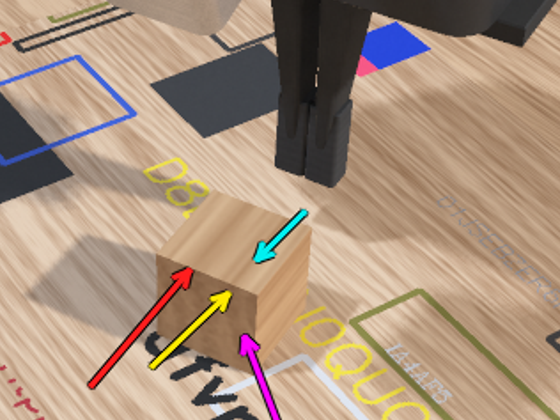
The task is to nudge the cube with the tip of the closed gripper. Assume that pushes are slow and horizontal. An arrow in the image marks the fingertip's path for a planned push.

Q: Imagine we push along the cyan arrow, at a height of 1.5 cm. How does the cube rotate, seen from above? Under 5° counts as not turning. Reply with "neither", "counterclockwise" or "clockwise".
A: neither
